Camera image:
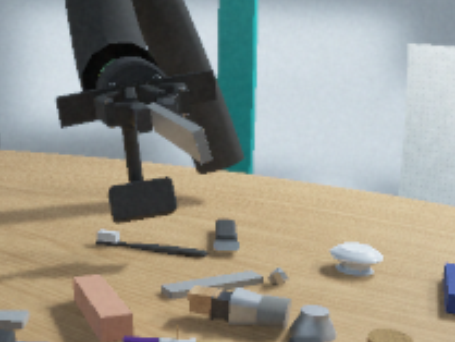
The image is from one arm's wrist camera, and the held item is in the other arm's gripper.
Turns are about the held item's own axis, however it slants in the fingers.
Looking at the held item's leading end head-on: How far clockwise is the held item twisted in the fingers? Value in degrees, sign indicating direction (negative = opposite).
-10
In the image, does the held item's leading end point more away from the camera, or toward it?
toward
